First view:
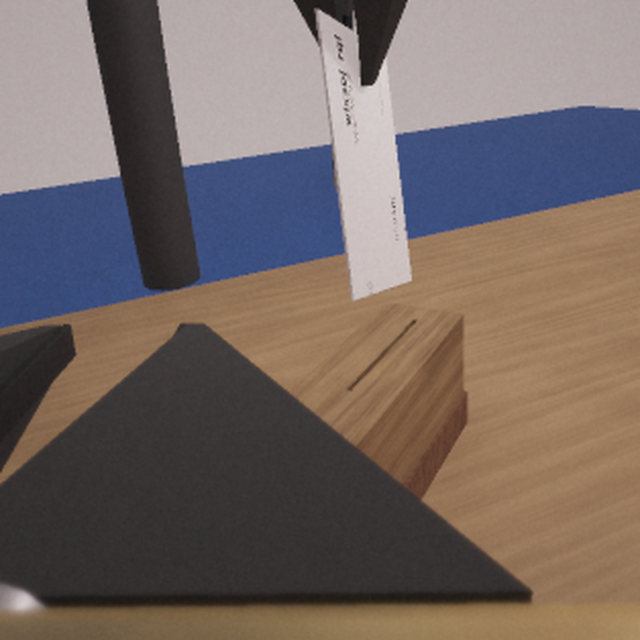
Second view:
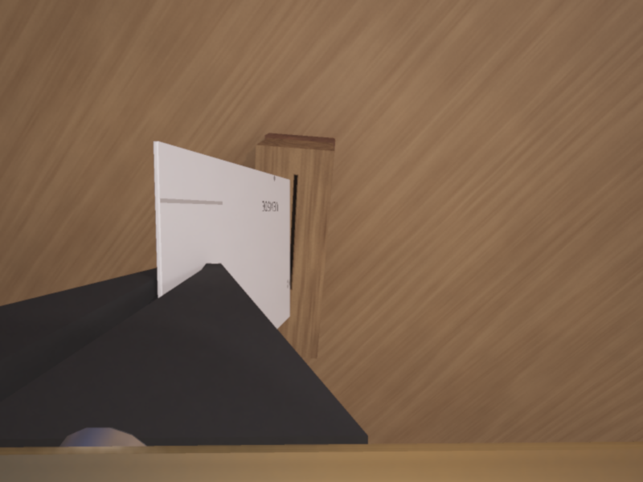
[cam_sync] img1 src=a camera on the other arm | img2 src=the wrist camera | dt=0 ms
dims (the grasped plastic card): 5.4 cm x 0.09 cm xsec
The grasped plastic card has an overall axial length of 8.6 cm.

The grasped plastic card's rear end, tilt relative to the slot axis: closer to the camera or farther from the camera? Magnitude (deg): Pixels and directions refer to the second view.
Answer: 12 deg closer
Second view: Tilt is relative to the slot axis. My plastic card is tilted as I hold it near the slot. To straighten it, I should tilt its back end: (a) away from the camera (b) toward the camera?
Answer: a
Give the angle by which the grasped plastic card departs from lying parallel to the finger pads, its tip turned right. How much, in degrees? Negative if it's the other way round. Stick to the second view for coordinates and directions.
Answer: 10
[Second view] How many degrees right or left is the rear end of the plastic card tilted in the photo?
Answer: 14° left.
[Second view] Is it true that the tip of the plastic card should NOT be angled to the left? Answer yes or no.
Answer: no
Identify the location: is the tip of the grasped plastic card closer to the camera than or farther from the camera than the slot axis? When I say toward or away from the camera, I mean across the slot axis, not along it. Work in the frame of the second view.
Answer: closer
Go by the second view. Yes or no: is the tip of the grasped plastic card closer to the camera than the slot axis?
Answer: yes
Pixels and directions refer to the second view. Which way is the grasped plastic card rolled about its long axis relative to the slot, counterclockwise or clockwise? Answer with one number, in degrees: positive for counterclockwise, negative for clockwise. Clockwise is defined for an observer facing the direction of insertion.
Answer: 5
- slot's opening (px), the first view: (385, 351)
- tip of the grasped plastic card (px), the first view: (385, 290)
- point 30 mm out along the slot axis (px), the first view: (381, 271)
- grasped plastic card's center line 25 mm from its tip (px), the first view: (376, 216)
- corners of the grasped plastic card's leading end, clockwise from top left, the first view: (353, 300), (408, 281), (410, 281), (355, 300)
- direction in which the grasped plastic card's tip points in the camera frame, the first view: [0.13, 0.99, 0.07]
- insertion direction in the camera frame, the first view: [0.09, 0.92, 0.38]
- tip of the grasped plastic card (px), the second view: (288, 248)
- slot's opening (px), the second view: (292, 235)
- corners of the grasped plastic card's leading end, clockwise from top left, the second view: (287, 183), (290, 183), (289, 312), (287, 312)
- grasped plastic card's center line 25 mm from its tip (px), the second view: (268, 256)
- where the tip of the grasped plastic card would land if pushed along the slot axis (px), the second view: (293, 231)
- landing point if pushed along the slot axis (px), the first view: (387, 348)
